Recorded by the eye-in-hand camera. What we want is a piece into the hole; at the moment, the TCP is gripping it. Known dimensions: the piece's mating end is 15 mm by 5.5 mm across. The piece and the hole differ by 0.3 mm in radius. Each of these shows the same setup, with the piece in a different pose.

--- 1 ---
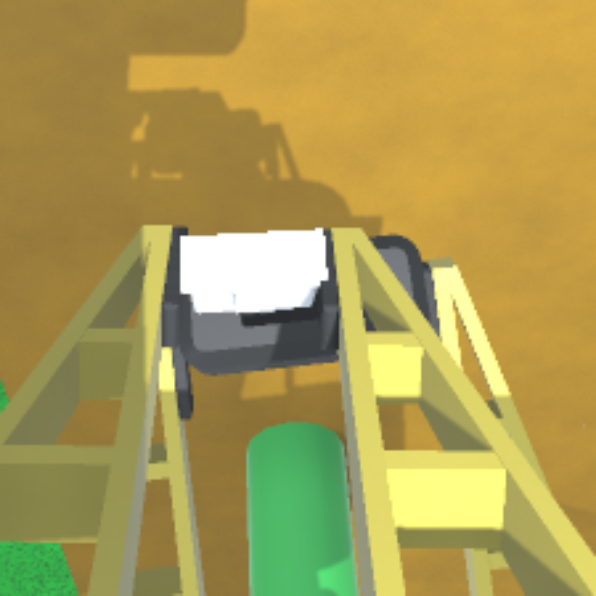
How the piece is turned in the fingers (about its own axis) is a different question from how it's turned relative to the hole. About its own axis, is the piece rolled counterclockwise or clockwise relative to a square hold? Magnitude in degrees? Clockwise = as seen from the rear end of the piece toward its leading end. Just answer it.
4° counterclockwise

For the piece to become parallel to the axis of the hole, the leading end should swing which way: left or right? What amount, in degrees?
3° right

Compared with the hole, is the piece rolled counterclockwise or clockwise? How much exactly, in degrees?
3° clockwise

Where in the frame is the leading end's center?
(252, 287)

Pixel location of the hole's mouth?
(295, 298)

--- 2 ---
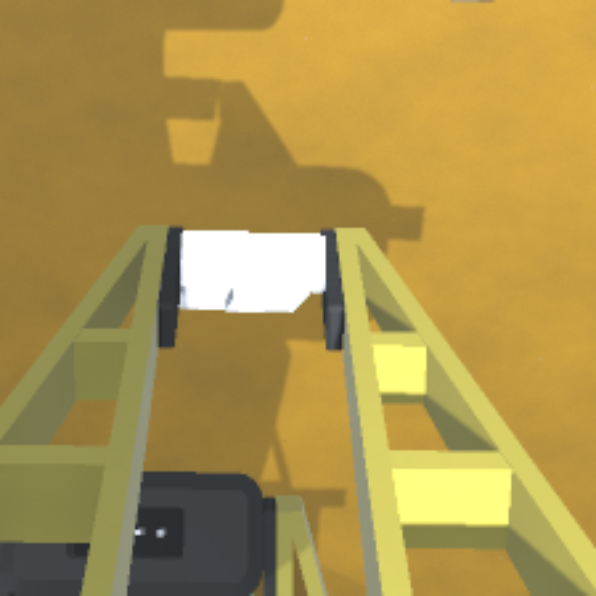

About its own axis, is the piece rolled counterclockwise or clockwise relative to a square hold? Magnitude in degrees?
0°

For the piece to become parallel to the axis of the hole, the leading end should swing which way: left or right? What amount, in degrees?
6° right

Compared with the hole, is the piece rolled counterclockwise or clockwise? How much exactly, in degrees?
0°

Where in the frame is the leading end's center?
(237, 288)

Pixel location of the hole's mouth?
(125, 532)

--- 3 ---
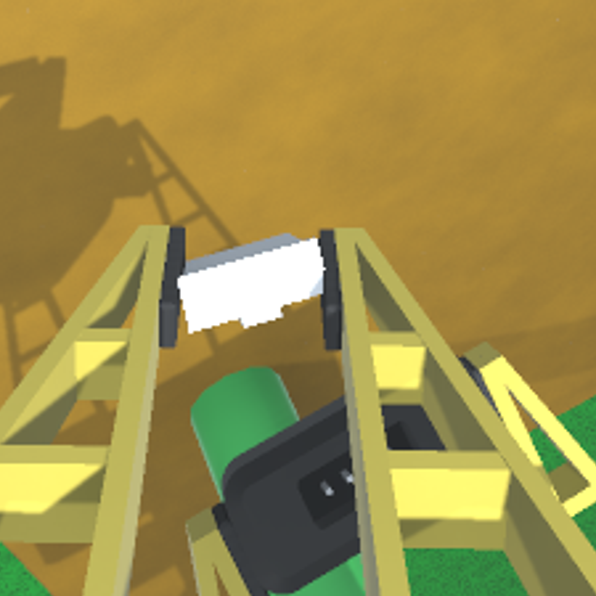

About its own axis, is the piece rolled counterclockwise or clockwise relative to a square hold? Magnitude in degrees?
16° counterclockwise

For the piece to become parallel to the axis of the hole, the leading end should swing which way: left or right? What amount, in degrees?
3° right

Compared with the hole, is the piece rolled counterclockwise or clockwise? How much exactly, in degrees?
12° clockwise

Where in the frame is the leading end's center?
(239, 268)

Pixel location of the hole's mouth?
(362, 474)

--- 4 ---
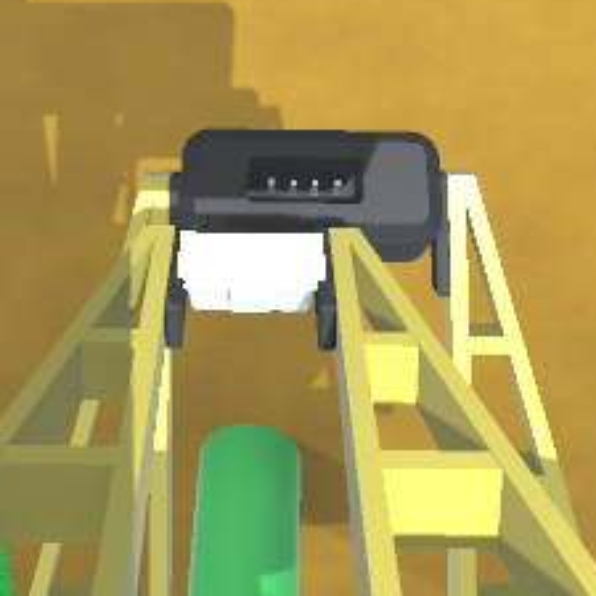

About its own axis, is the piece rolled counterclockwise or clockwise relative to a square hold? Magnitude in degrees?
0°

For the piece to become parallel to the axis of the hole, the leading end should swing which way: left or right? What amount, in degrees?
0°

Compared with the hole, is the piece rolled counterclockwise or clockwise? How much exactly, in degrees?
0°

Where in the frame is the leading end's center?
(251, 287)

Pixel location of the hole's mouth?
(305, 179)

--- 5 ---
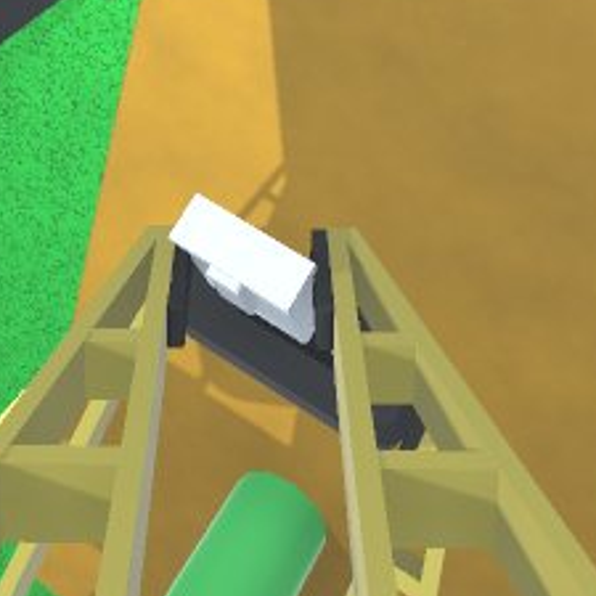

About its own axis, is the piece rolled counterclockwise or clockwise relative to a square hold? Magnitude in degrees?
32° clockwise

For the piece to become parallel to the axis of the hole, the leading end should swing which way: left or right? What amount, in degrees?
7° left

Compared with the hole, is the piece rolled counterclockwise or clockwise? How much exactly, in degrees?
2° clockwise

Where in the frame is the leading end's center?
(267, 294)

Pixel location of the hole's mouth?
(296, 318)

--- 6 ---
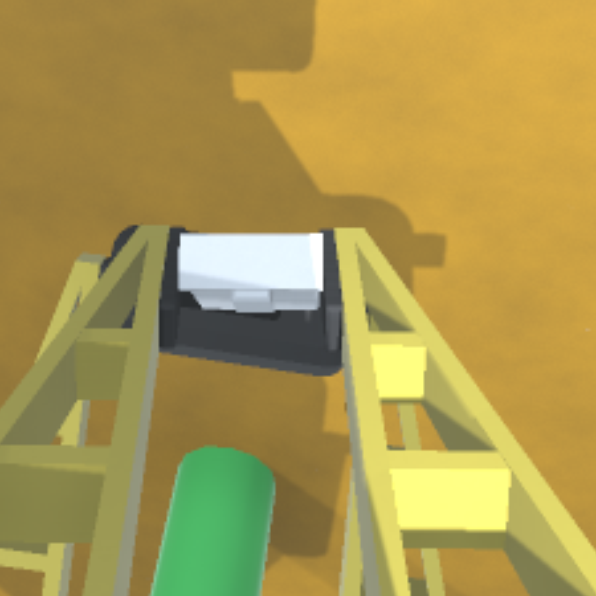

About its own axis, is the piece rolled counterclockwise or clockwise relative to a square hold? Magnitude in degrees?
0°

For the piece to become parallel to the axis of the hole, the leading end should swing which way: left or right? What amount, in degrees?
4° left

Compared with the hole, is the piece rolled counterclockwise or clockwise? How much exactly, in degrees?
7° counterclockwise

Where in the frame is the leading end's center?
(260, 287)

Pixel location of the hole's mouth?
(226, 289)
